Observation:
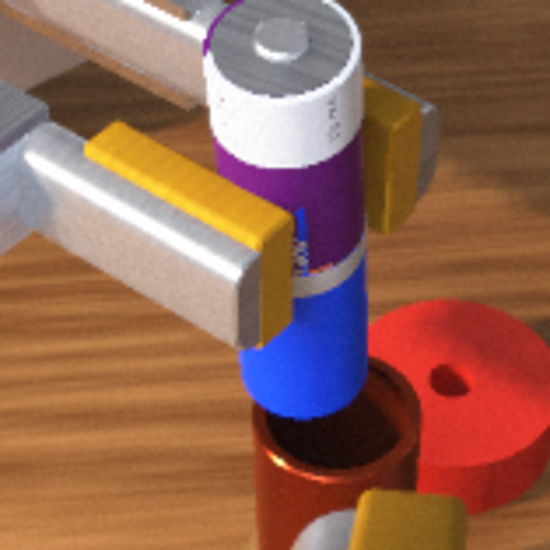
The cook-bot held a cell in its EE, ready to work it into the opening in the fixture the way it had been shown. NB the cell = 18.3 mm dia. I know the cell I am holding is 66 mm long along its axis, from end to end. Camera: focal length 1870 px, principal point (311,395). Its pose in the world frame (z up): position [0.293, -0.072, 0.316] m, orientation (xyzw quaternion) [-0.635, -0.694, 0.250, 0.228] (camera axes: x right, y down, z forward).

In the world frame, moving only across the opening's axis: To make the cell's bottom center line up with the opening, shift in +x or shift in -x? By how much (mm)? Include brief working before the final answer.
Move right ≈ 4.7 mm, along [-0.08, 1.00, 0.00]
Move away from the camera ≈ -1.6 mm, along [-1.00, -0.08, 0.00]
x: 4.7 × -0.08 + -1.6 × -1.0 = 1.2 mm
Answer: +x, 1.2 mm
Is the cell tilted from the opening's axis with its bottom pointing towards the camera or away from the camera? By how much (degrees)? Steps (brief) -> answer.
If it were straight, the cell would be seen about 40° from end-on
It's seen about 35° from end-on
Its top leans 40 - 35 = 5° towards the camera, so its bottom points away from the camera
Answer: Away, 5°
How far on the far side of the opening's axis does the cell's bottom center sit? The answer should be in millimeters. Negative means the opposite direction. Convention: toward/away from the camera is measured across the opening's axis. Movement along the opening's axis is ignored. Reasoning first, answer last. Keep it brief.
Bottom at (304,366), opening at (337,412)
Gap along the axis ≈ 8.4 mm
Pushed straight in, it lands at (305,403)
Its miss has a component of 8.5 px away from the camera
Scale that way ≈ 5.27 px/mm
Offset = 8.5 / 5.27 = 1.6 mm
Answer: +1.6
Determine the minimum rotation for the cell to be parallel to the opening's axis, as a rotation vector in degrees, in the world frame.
[-2, -6, 0]
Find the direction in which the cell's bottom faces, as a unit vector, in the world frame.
[-0.10, 0.03, -0.99]
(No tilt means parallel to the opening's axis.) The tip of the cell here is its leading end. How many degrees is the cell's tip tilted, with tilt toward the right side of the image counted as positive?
2°
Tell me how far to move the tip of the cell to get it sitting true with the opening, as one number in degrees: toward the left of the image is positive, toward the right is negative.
2°
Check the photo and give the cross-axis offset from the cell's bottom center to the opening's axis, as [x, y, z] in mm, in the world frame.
[1.2, 4.8, 0.0]
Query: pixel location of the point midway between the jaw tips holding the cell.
(343,226)
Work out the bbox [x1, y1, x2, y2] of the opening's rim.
[265, 358, 408, 469]
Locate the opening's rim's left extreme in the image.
(265,412)
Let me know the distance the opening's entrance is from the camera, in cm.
27.4 cm
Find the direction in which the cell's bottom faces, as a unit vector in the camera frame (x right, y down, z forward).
[0.04, 0.56, 0.83]
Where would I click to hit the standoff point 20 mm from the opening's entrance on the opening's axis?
(338,321)
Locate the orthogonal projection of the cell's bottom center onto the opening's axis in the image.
(337,375)
